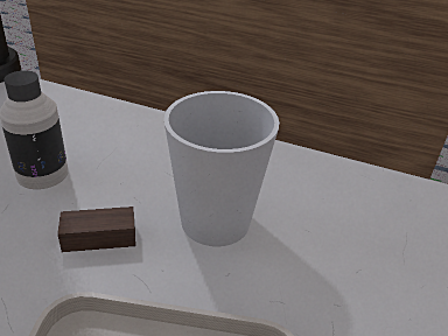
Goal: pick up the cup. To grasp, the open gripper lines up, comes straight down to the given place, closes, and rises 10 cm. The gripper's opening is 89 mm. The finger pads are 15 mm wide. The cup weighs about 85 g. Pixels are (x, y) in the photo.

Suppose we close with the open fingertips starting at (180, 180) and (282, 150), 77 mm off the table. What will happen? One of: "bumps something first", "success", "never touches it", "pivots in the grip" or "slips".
success
